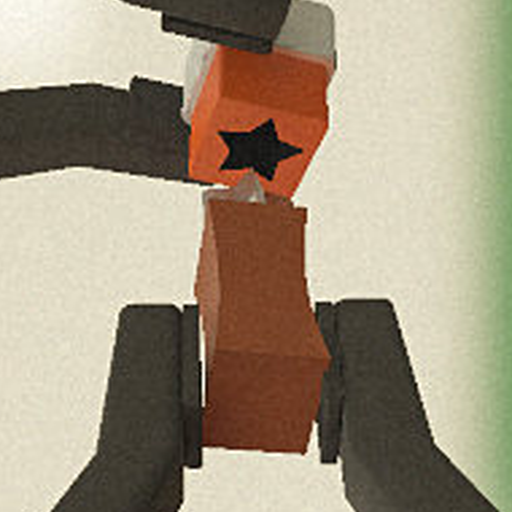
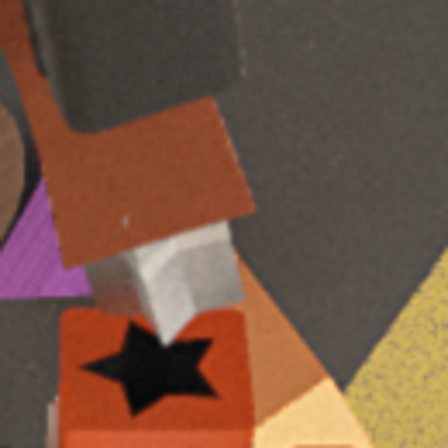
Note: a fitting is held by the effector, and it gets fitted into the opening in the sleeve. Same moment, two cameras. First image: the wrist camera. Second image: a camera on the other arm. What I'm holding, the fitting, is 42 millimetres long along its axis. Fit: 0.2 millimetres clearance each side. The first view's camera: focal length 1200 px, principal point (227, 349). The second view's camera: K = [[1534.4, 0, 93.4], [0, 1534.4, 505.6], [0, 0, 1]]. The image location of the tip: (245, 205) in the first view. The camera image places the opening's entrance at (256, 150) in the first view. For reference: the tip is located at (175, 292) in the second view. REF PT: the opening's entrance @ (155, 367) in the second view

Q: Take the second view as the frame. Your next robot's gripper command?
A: Tilt the fitting's rear end 15.1 degrees to the right, pivoting on its tip. Roll it 8.4 degrees clockwise, as seen from its rear end. Shift the fitting 1.5 mm to the left and 1.1 mm further from the camera. Then slide it straight in.

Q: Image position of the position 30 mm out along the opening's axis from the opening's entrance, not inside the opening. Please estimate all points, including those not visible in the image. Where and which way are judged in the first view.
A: (255, 314)

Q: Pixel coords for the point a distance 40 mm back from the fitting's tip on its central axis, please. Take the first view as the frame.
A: (261, 394)

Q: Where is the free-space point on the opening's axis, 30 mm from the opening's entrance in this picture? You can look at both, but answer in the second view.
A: (166, 80)

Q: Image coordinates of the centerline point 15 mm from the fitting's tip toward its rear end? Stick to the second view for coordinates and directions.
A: (133, 153)

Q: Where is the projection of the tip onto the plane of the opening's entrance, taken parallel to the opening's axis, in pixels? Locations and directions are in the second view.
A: (171, 376)

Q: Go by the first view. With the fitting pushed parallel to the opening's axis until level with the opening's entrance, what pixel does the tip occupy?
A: (246, 155)

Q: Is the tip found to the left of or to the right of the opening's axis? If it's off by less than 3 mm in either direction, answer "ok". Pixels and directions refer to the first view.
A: ok

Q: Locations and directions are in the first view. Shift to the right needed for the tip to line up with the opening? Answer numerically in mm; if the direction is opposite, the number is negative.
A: 1.6
